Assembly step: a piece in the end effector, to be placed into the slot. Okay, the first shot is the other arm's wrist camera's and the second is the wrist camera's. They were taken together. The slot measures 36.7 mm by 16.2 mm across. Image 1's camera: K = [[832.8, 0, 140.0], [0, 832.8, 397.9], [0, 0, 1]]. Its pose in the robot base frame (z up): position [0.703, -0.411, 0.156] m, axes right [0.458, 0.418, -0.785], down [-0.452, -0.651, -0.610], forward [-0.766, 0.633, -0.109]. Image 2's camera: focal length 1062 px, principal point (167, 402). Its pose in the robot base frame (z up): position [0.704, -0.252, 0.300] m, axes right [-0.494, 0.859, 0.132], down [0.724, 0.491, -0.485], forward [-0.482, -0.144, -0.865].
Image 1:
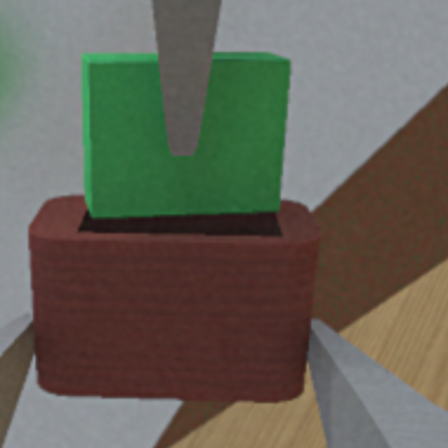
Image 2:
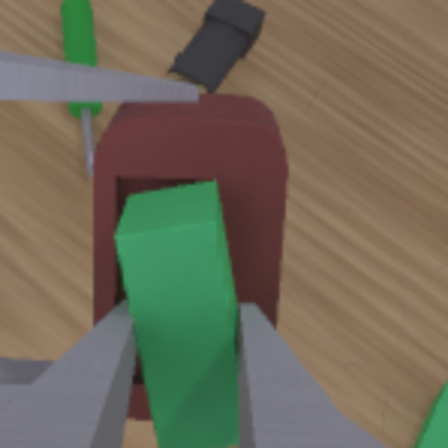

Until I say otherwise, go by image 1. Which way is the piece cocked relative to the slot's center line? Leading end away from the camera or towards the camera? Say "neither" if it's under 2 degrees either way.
neither

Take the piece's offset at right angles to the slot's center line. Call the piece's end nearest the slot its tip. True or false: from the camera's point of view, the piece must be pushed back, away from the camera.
False

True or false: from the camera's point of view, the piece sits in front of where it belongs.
False
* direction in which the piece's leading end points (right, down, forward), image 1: [0.00, 0.89, 0.46]

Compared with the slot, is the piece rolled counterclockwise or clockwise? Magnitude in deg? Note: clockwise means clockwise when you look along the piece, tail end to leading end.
12 degrees counterclockwise

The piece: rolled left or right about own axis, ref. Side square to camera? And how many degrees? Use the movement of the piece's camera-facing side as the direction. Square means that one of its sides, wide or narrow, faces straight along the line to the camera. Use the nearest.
11 degrees right
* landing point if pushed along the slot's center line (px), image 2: (191, 286)

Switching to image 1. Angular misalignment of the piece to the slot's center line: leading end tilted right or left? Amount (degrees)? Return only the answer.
0 degrees
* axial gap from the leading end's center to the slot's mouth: 0.18 cm
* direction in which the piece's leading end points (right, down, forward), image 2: [0.05, -0.40, 0.91]

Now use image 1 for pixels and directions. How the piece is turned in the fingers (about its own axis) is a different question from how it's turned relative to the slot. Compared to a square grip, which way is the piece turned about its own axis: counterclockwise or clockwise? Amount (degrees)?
12 degrees counterclockwise
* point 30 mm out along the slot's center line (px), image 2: (152, 349)
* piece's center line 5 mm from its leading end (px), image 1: (180, 179)
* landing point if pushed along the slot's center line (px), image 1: (179, 215)
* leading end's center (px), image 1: (179, 205)
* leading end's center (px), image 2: (191, 289)
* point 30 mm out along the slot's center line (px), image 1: (184, 47)
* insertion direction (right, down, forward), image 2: [0.05, -0.40, 0.91]
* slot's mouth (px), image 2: (162, 286)
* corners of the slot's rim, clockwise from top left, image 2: (116, 176), (215, 180), (205, 387), (114, 383)
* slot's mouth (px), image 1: (180, 222)
